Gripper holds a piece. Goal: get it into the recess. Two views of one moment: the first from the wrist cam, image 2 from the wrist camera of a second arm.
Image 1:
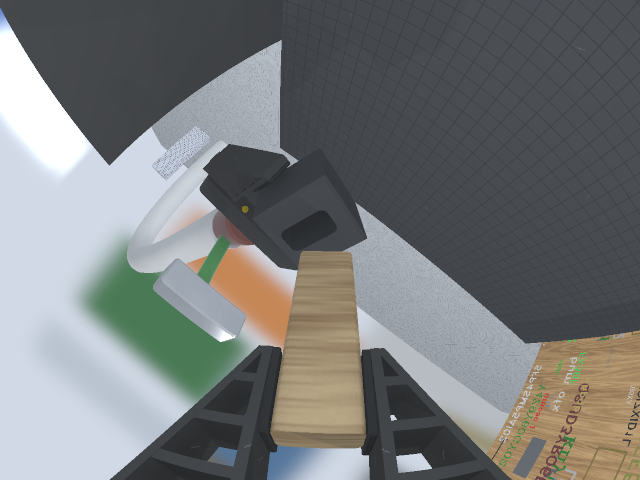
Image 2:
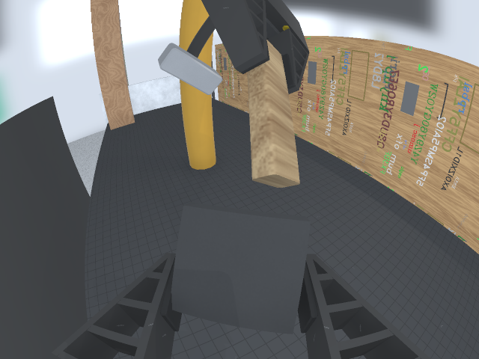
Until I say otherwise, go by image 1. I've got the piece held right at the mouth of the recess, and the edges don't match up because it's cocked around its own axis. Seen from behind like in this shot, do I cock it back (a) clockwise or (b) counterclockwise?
b
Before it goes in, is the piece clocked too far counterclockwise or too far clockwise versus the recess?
clockwise
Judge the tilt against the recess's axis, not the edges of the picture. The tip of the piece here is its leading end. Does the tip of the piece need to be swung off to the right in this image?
No.
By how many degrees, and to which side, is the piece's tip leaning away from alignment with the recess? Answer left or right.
5.6 degrees, right
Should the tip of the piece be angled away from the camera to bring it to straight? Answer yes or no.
no
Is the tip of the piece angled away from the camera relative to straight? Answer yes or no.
yes
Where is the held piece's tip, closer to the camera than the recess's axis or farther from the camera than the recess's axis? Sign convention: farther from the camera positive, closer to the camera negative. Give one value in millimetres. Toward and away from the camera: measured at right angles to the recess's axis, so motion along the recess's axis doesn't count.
7.3
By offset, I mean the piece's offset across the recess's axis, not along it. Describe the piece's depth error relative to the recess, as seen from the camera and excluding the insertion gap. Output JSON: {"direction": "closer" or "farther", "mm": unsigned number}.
{"direction": "farther", "mm": 7.3}
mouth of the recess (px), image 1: (308, 231)
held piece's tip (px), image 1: (326, 262)
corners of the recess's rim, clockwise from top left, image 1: (278, 233), (323, 207), (339, 229), (295, 253)
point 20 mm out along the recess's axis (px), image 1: (310, 257)
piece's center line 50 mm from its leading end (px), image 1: (322, 343)
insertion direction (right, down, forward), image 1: [-0.09, -0.62, 0.78]
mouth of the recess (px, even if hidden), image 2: (250, 215)
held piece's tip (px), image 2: (277, 182)
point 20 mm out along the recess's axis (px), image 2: (256, 170)
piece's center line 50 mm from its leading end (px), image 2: (269, 91)
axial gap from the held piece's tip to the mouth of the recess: 16.4 mm
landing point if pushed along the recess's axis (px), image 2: (273, 218)
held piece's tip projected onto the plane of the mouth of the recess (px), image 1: (323, 241)
